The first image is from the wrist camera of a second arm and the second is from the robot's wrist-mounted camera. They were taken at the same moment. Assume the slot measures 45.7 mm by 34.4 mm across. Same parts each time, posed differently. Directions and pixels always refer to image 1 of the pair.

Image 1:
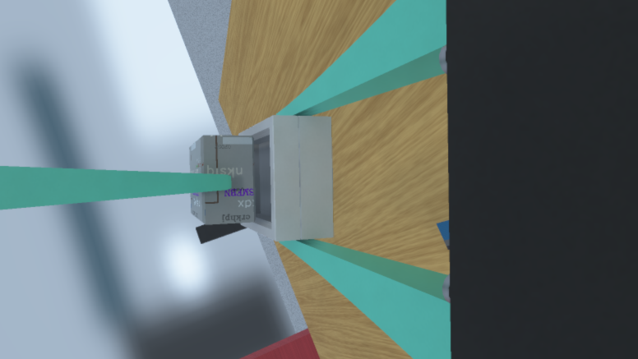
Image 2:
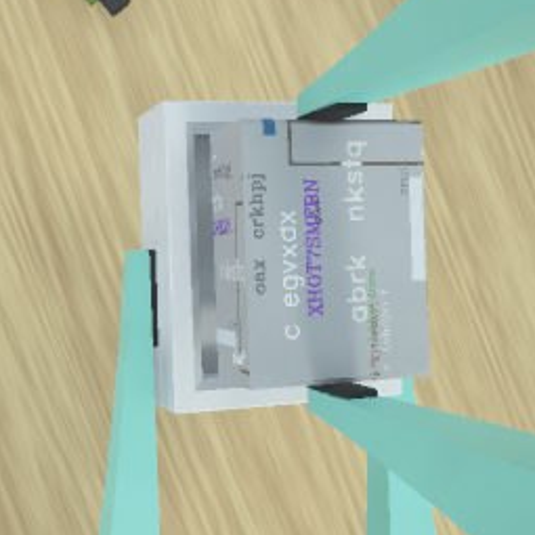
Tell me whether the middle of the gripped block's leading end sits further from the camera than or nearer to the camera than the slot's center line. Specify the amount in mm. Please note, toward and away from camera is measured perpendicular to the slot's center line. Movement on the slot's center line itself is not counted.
0.0 mm

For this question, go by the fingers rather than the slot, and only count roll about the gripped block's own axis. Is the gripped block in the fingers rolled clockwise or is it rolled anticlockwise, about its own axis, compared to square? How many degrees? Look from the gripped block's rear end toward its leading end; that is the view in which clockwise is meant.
0.0 degrees
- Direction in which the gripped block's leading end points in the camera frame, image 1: [0.96, -0.03, 0.28]
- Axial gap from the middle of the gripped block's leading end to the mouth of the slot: 5.1 mm

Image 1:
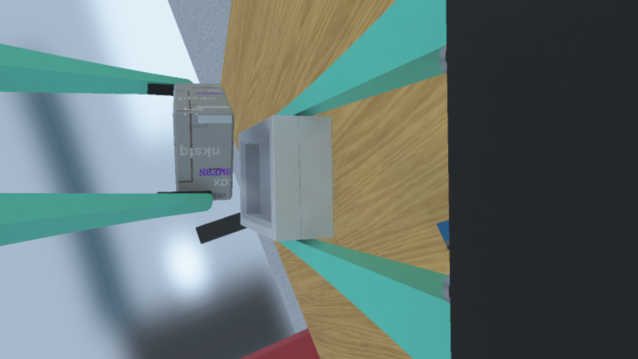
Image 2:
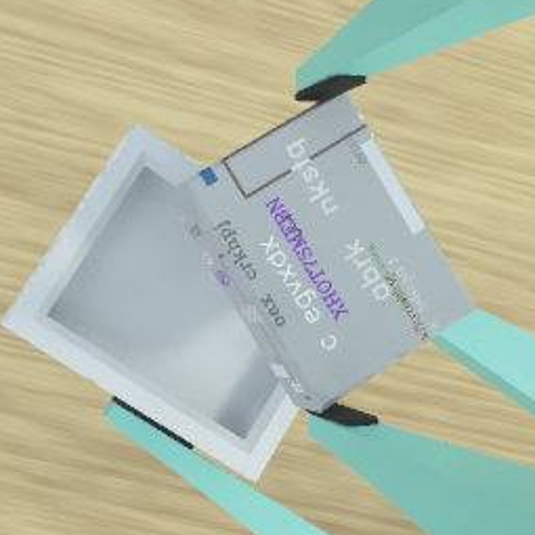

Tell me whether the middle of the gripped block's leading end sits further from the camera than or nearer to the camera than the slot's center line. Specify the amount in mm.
Nearer, 9.2 mm

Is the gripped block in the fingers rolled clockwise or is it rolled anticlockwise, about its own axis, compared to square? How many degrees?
Anticlockwise, 29.0 degrees
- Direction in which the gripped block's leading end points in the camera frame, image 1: [0.98, -0.03, 0.20]
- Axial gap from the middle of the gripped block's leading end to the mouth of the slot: 13.4 mm
